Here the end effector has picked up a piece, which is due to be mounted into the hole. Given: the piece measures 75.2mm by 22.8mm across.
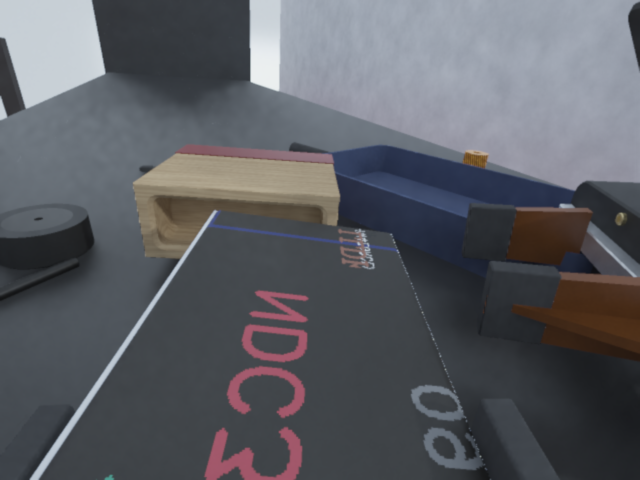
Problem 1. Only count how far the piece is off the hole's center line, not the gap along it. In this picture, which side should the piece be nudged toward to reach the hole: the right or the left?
It should be nudged toward the left.

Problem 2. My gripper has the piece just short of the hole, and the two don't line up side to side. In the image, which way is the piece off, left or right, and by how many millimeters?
Right, 29 mm

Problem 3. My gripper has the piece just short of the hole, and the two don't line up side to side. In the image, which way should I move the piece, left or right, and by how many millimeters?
Left, 29 mm

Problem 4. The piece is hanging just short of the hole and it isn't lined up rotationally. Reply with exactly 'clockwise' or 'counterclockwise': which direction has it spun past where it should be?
clockwise

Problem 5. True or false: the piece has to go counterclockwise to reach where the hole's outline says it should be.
True.

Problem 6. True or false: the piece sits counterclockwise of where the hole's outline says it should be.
False.
